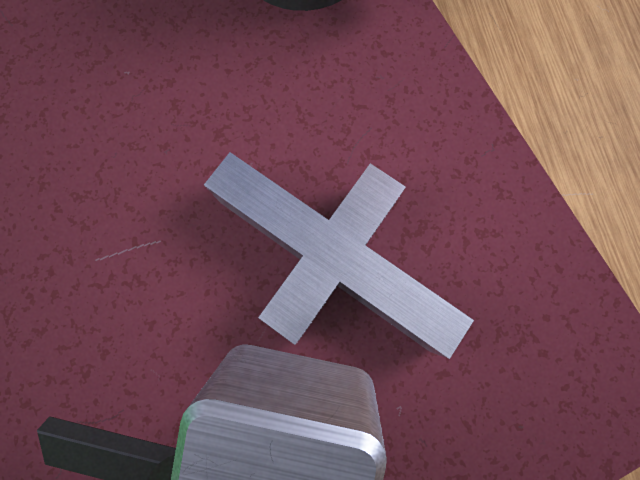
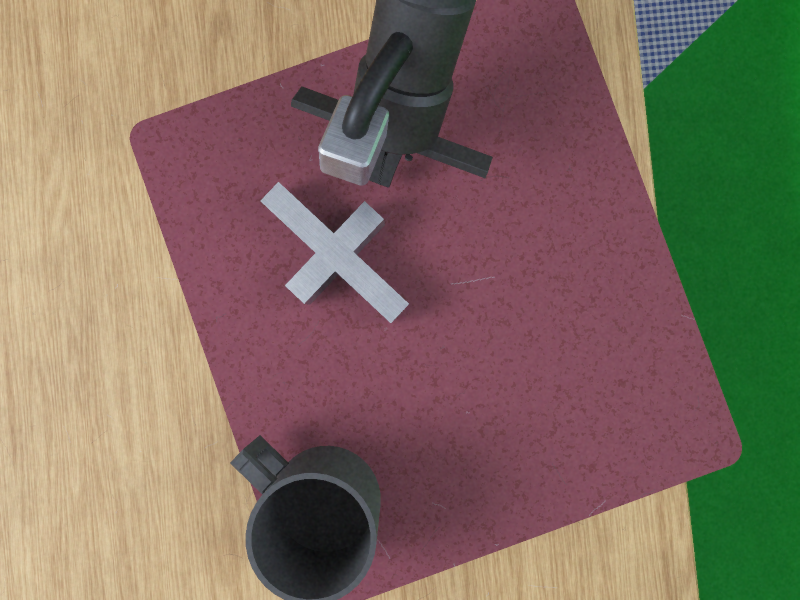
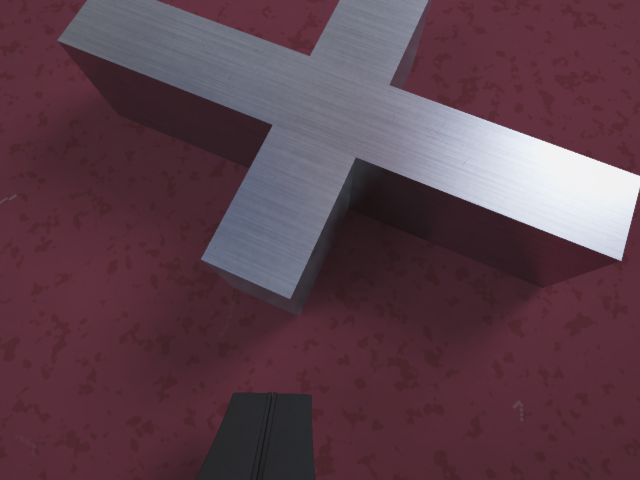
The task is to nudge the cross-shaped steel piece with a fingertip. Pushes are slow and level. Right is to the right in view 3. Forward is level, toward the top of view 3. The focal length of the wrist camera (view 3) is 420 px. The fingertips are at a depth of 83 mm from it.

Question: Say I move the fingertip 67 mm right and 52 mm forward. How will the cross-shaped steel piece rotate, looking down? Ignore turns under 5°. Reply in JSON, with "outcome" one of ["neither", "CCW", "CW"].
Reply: {"outcome": "CCW"}

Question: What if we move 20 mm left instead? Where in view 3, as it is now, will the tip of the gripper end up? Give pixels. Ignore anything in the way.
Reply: (172, 400)

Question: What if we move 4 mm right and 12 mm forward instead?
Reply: (293, 337)

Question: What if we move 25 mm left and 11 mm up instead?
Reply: (123, 405)

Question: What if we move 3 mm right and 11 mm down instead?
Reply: (293, 396)
